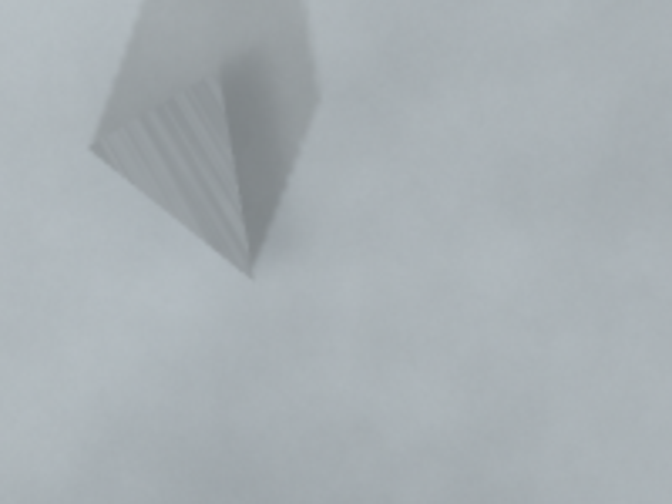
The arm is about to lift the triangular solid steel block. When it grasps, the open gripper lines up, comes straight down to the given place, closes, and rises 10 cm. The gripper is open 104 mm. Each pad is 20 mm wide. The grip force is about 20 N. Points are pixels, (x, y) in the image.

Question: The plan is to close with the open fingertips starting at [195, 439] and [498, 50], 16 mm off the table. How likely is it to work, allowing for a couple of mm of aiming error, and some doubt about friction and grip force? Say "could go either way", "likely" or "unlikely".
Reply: could go either way
